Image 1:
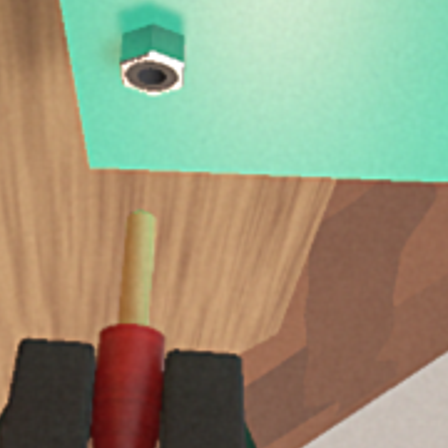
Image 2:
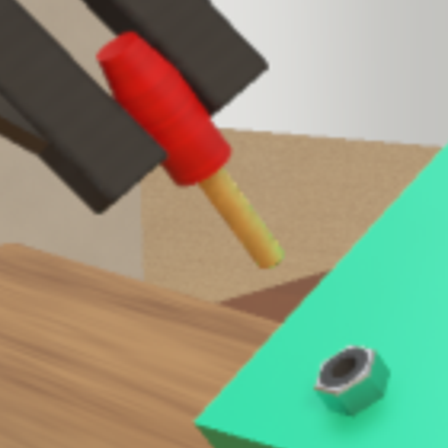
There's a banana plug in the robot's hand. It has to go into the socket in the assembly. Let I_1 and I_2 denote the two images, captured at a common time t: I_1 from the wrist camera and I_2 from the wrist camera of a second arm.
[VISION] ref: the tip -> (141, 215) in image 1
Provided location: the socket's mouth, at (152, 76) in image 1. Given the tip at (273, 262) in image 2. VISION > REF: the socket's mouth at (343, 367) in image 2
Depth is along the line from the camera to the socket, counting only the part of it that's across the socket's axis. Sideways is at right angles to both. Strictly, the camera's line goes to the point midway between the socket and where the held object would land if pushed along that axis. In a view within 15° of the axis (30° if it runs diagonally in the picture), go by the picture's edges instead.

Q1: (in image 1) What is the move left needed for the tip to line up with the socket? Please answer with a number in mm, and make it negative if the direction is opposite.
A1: 0
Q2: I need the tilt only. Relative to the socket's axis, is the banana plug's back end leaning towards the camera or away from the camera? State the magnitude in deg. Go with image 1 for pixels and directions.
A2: 3° towards
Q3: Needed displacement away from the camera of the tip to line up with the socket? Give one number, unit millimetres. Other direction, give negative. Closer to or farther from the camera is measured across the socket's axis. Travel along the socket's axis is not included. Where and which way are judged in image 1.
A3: -1
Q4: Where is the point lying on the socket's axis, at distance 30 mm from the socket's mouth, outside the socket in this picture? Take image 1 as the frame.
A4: (137, 268)
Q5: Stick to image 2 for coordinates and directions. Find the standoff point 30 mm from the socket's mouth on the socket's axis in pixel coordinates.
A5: (240, 219)
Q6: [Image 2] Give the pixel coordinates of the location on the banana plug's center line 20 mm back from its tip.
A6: (194, 154)
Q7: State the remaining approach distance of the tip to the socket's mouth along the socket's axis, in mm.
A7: 22 mm
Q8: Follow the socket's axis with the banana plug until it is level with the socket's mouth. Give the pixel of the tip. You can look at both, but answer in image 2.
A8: (347, 368)
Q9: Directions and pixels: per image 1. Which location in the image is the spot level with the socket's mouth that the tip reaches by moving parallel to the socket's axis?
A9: (152, 78)
